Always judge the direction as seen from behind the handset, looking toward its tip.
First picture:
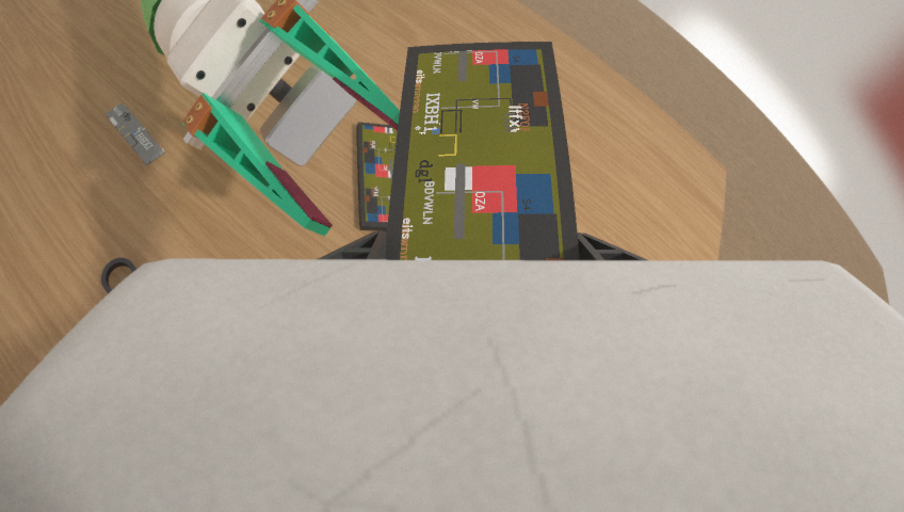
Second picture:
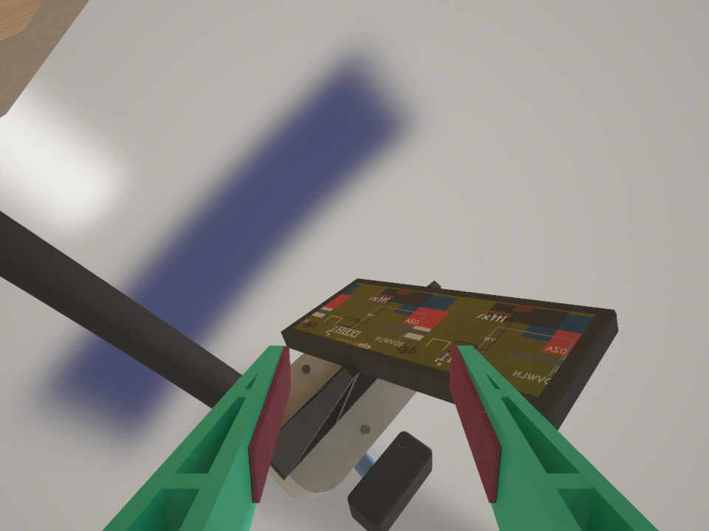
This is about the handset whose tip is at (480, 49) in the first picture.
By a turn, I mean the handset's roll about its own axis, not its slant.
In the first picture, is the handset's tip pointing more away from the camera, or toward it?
Away

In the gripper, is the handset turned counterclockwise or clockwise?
Counterclockwise
